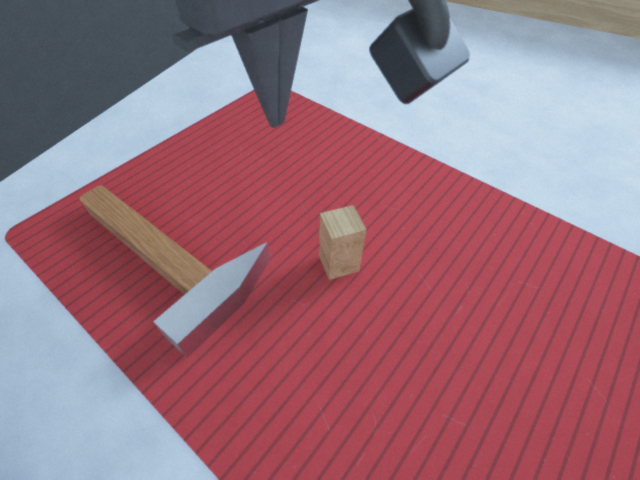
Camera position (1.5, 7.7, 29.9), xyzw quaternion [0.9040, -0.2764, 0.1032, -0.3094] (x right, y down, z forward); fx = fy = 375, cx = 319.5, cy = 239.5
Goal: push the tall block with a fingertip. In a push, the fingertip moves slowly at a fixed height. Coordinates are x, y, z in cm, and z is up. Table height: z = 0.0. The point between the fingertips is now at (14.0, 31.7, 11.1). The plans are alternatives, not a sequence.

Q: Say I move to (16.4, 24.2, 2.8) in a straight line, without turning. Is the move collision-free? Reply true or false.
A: false

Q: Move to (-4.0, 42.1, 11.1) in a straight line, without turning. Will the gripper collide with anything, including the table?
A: No

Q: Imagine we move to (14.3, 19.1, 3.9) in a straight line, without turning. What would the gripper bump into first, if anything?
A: The tall block

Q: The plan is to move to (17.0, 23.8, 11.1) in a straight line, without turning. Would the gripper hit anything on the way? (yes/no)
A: no

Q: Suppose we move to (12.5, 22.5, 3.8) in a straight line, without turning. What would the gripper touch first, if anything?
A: The tall block
